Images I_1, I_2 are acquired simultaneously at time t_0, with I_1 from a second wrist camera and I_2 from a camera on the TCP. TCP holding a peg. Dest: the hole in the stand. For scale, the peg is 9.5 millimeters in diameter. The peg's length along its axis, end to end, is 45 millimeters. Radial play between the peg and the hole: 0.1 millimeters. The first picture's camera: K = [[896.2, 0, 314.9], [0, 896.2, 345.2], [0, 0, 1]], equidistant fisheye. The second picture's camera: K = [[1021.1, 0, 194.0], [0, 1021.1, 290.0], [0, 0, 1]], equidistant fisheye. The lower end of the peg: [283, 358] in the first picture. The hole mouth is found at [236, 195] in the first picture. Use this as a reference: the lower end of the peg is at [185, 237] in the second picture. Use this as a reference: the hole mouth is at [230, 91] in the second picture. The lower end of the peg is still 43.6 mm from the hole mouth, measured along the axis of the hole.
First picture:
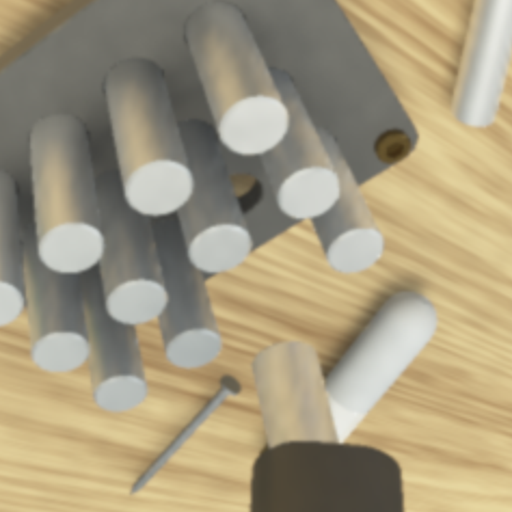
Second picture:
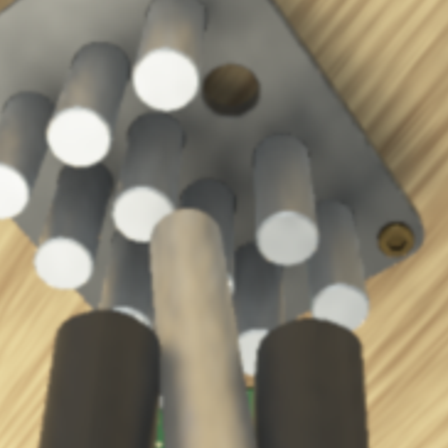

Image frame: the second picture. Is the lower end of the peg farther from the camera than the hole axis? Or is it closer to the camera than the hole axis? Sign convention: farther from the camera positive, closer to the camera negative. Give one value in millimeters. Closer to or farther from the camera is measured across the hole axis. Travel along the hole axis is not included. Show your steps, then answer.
The second picture: leading end at [185, 237], hole at [230, 91]
The first picture: leading end at [283, 358], hole at [236, 195]
Let g be the gap along the axis, d the offset away from the second picture's camera, and s the offset to the right in the second picture
s ≈ -5.6 mm
In the second picture it looks 19.6 mm out along the axis: 0.38 g + 0.92 d + 0.04 s = 19.6
In the first picture it looks 24.2 mm out along the axis: 0.66 g - 0.25 d + 0.7 s = 24.2
Solving: g = 43.9 mm, d = 3.4 mm
Final answer: +3.4
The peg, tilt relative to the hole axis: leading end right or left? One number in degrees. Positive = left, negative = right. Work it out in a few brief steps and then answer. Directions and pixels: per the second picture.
Leading end at [185, 237]
30 mm back along its center line: [203, 388]
If it were straight, that would be at [172, 378]
The difference has a component of 30.6 px right
At about 9.11 px/mm, that's 30.6 / 9.11 = 3.4 mm
Its tail end leans asin(3.4 / 30) = 7° that way, so its leading end points left
Final answer: +7
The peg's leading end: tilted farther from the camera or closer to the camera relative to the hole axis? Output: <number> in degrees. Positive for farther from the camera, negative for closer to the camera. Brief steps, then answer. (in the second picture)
If it were straight, the peg would be seen about 31° from end-on
It's seen about 34° from end-on
Its tail end leans 34 - 31 = 3° farther from the camera, so its leading end points closer to the camera
Final answer: -3
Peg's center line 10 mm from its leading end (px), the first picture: [297, 417]
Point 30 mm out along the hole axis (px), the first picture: [277, 314]
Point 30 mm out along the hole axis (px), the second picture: [229, 171]
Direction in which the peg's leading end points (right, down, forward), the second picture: [-0.07, -0.60, 0.80]
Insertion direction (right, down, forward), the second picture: [0.04, -0.56, 0.83]
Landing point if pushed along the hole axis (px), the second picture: [196, 107]
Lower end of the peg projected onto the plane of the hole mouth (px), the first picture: [221, 172]
